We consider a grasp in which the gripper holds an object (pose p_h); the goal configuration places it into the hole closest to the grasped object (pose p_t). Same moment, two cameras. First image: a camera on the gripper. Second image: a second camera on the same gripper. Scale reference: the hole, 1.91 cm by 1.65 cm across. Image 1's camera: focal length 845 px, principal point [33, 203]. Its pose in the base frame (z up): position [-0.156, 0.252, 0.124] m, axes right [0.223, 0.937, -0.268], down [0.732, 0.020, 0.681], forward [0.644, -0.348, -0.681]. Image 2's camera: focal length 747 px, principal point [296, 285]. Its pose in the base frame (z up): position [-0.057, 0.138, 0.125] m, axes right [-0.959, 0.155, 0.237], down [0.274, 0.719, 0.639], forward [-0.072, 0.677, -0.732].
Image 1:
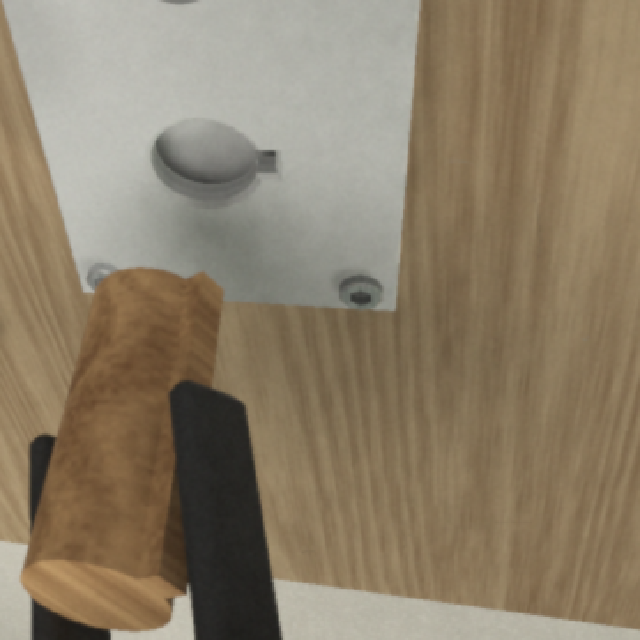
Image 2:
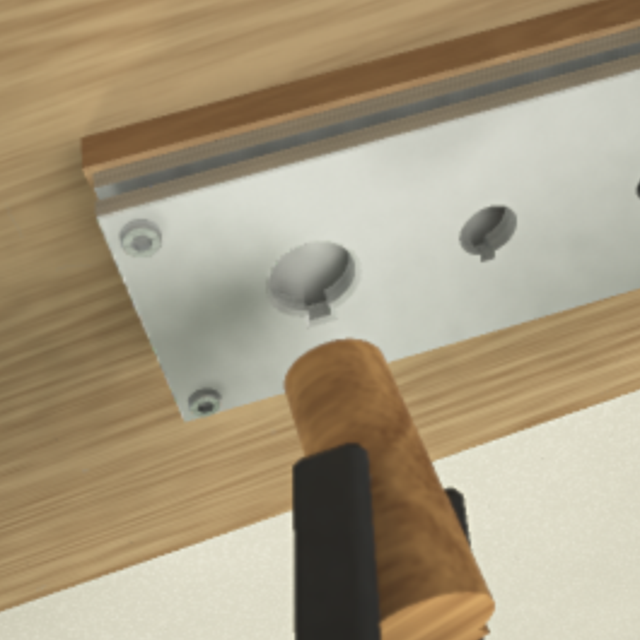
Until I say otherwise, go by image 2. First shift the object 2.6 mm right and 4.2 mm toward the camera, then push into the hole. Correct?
Not yet. That move goes the wrong way. Twist the object 34.1° clockwise, as seen from its back end. Move the object 2.6 mm right and 4.2 mm away from the camera. Then push it straight in.
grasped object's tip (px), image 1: [151, 307]
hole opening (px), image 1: [202, 165]
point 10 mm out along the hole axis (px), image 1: [193, 210]
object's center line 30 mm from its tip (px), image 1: [111, 511]
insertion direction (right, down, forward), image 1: [0.27, -0.68, 0.68]
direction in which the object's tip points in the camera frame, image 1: [0.25, -0.68, 0.69]
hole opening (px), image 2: [314, 280]
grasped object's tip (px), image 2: [335, 375]
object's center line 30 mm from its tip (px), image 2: [401, 552]
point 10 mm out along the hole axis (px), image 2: [328, 316]
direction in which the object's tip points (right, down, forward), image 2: [-0.24, -0.65, 0.72]
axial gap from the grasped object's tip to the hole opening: 26.3 mm
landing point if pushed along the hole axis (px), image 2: [294, 269]
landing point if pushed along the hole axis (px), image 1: [180, 180]
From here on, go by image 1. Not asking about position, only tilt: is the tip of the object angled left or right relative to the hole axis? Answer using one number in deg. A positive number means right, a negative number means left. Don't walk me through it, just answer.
-1.2
